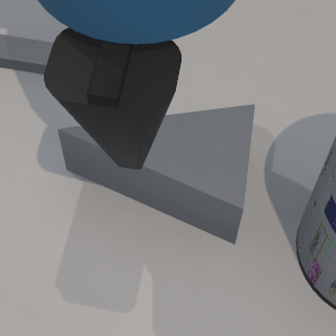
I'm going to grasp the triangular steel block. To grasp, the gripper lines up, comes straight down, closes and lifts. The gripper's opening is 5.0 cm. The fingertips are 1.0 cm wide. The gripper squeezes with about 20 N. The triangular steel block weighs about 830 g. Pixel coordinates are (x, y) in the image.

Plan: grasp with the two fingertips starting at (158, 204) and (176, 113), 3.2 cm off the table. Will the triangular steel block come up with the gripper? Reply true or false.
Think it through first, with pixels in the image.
Way in: clear.
The fingers overlap it by 0.9 cm from their tips.
Width at the pads: 3.5 cm
Once gripped, the pads press on it about 15° from head-on.
Weight: about 830 g
Center of mass: (183, 166), 0.7 cm horizontally from the middle of where it's gripped
The pads can hold that.
Answer: true
